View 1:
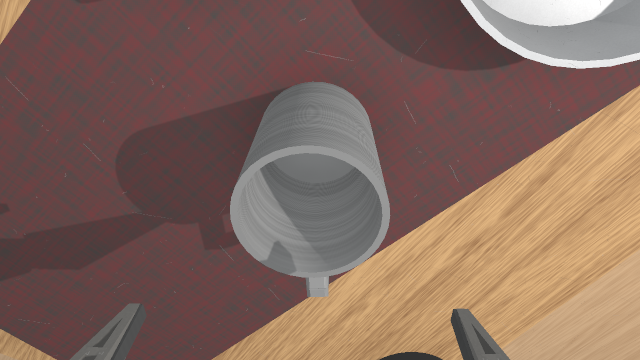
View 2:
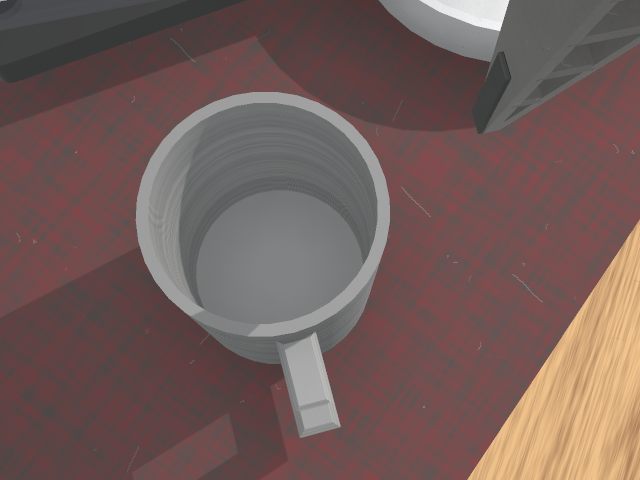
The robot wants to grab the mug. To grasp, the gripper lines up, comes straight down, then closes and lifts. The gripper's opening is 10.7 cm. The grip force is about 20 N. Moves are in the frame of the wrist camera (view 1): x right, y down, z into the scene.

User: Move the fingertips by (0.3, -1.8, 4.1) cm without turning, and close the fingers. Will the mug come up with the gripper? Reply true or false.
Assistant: false
